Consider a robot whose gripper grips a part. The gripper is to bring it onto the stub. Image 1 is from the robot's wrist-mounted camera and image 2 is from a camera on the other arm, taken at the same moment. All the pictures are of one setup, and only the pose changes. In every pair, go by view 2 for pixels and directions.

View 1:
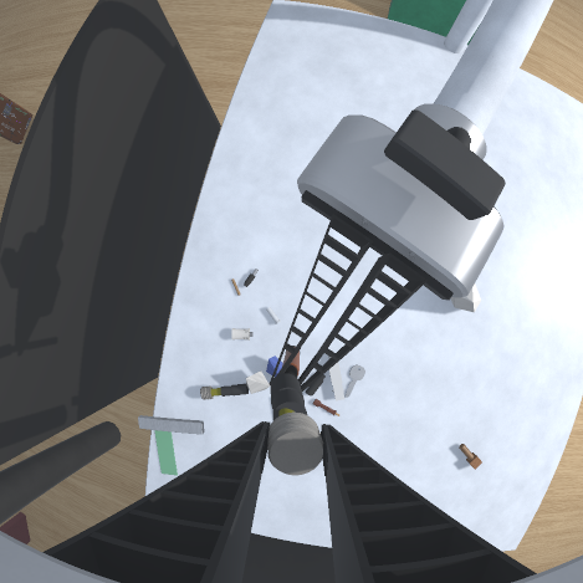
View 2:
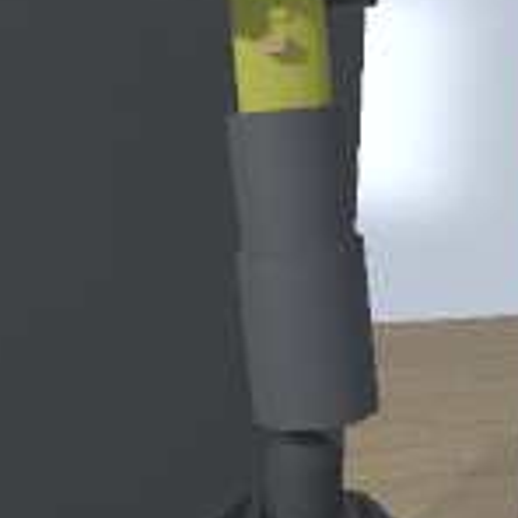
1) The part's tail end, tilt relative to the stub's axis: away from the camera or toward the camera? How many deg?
0.2° away
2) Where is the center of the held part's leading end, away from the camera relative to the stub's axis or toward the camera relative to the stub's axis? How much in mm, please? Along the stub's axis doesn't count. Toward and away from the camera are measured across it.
0.6 mm away

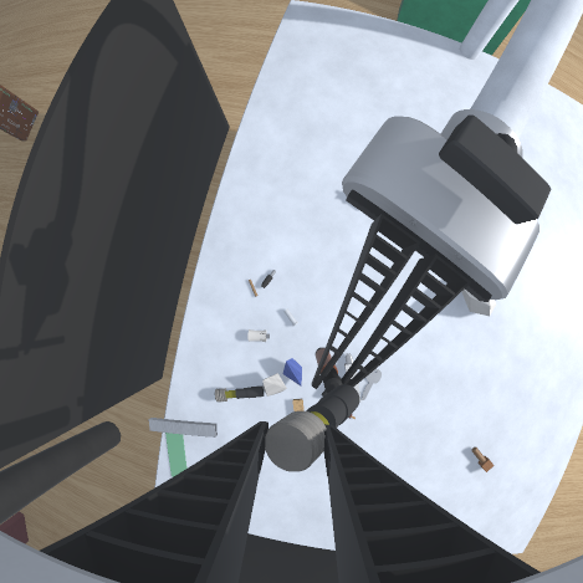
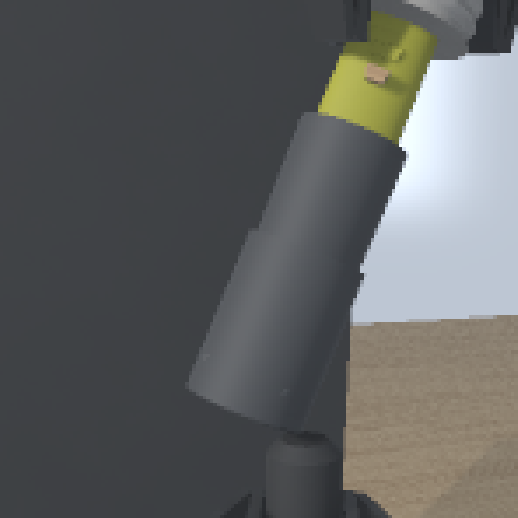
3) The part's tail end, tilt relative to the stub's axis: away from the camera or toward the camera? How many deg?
12.6° away
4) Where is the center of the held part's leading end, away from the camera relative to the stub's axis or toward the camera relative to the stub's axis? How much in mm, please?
1.5 mm away

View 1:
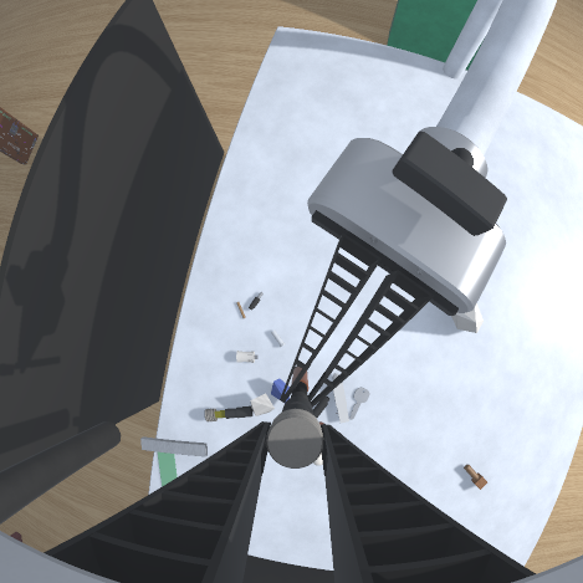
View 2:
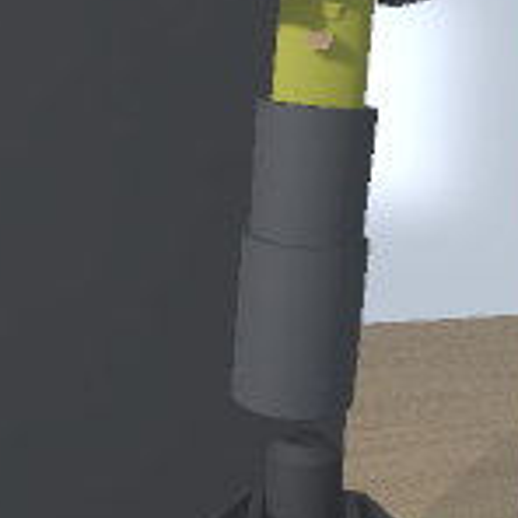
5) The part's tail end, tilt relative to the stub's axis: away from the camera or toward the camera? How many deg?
4.6° toward
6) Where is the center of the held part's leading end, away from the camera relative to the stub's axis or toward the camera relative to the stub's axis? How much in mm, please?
4.7 mm away

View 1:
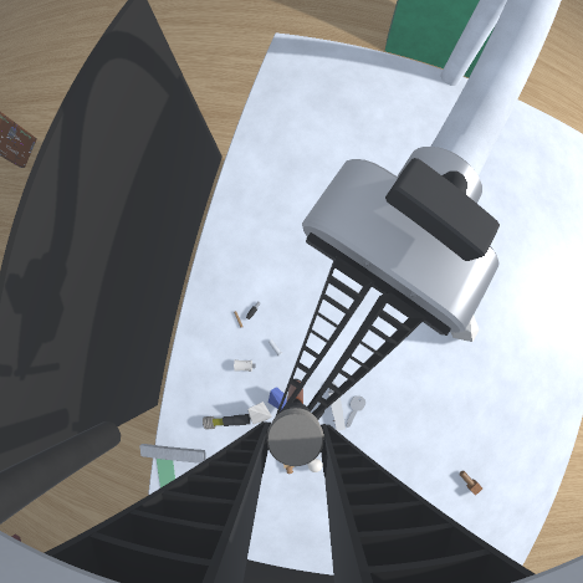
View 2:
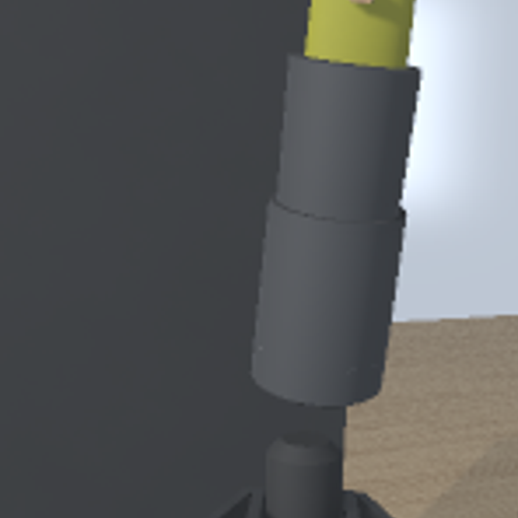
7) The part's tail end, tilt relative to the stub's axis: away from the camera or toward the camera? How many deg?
7.8° toward
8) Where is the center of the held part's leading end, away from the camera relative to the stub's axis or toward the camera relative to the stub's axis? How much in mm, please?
4.8 mm toward

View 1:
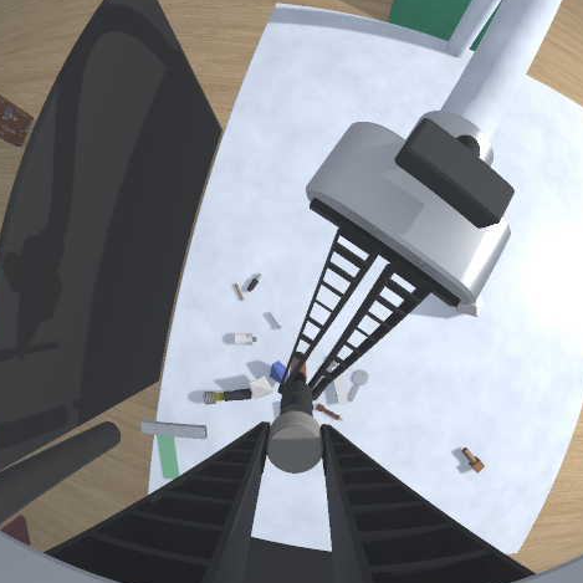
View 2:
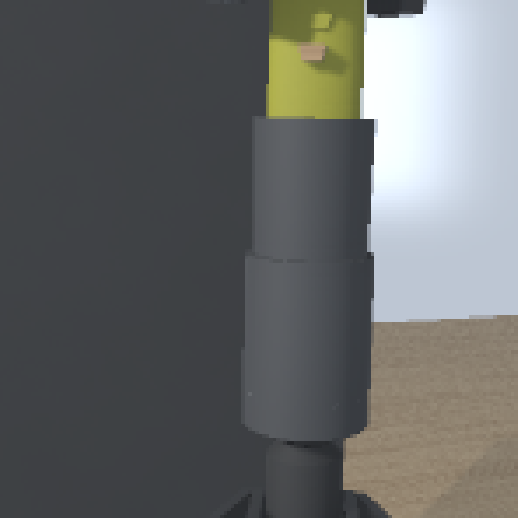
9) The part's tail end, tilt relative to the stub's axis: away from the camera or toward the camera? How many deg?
0.0°
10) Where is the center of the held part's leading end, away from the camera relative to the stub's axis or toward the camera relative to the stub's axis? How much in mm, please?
0.0 mm
